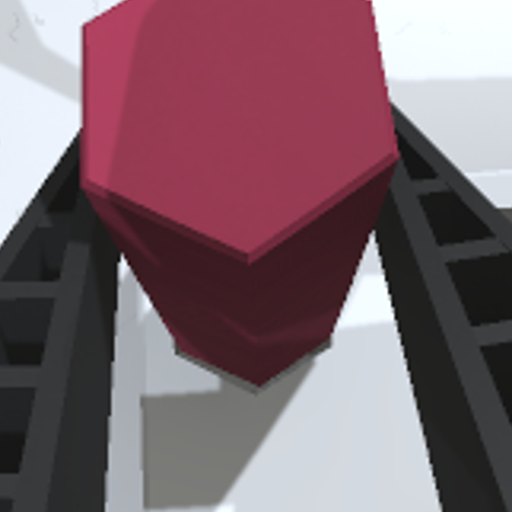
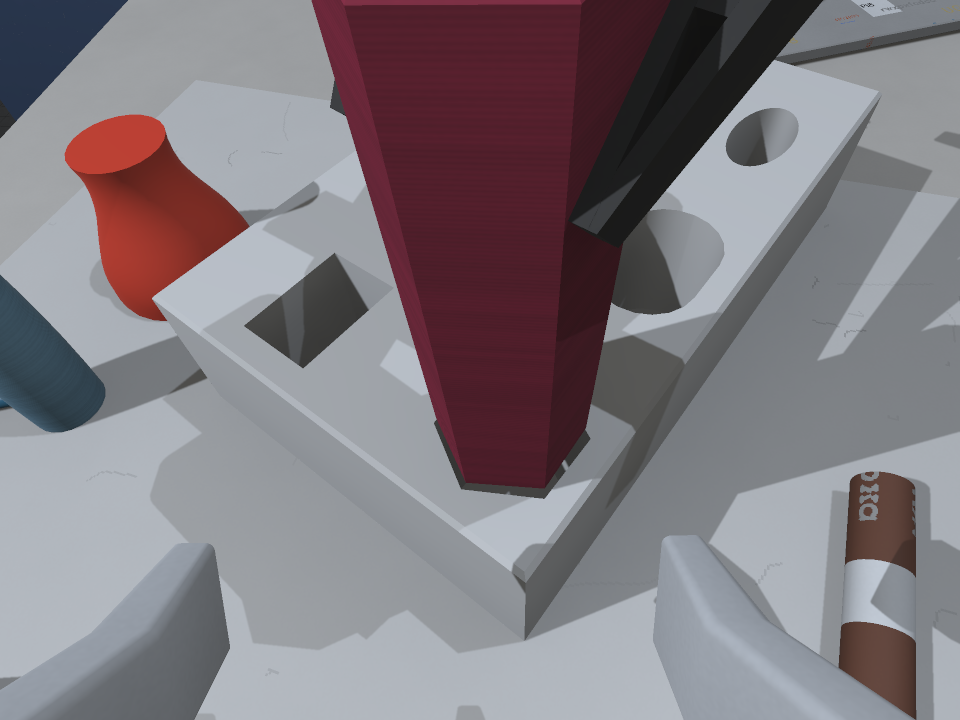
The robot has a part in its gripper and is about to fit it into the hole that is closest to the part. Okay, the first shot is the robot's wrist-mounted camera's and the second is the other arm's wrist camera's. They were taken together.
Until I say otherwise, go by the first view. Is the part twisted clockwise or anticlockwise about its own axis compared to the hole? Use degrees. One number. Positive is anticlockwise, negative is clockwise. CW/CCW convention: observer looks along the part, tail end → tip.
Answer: 2
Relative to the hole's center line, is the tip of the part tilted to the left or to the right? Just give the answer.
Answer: Right
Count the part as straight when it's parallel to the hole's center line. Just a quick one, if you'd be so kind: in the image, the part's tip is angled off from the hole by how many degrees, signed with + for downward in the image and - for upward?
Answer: +5°
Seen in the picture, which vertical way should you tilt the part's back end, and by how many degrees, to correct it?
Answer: Down, 5°
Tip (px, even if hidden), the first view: x=252, y=304
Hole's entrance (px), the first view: x=251, y=307
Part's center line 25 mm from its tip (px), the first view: x=249, y=276
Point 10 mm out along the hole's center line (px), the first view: x=254, y=301
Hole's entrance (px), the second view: x=510, y=430
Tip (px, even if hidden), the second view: x=510, y=424
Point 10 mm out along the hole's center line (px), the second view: x=510, y=407
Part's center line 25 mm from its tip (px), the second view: x=507, y=369
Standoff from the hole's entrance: 3.1 mm
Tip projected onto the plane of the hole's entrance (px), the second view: x=510, y=431
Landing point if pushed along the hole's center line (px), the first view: x=251, y=306
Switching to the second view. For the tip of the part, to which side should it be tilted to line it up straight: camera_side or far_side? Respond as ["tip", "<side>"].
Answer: ["tip", "camera_side"]
